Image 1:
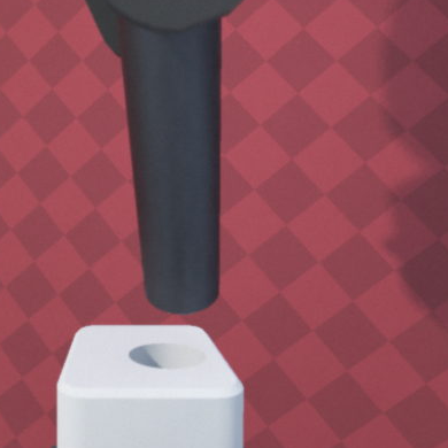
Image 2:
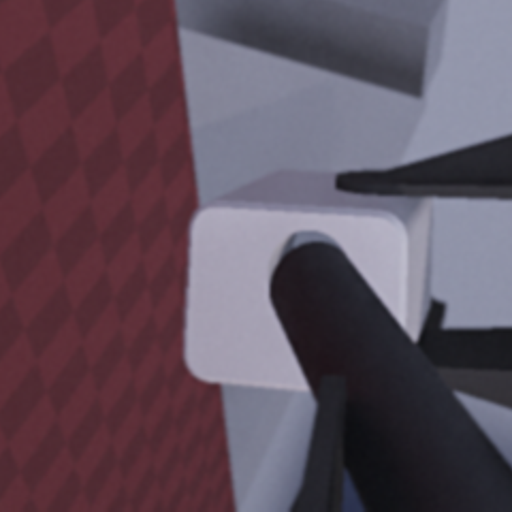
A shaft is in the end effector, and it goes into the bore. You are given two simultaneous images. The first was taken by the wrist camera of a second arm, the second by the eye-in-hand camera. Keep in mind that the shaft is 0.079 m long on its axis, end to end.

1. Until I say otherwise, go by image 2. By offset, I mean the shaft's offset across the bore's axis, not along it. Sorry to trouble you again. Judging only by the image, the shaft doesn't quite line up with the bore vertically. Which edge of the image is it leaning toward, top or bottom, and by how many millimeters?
Top, 2.4 mm

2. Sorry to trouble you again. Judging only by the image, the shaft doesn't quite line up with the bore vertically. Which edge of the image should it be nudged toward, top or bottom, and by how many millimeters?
Bottom, 2.4 mm

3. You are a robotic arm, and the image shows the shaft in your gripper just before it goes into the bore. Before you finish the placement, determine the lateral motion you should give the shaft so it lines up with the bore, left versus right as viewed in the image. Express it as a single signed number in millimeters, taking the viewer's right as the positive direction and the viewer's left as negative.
-3.8 mm

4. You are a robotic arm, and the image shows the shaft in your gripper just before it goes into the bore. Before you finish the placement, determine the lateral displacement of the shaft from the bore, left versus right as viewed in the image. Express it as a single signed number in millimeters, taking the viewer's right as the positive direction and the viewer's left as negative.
+3.8 mm

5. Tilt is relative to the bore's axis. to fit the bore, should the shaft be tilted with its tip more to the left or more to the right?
right

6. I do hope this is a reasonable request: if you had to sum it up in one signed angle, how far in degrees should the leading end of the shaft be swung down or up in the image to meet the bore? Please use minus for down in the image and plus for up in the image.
-7°
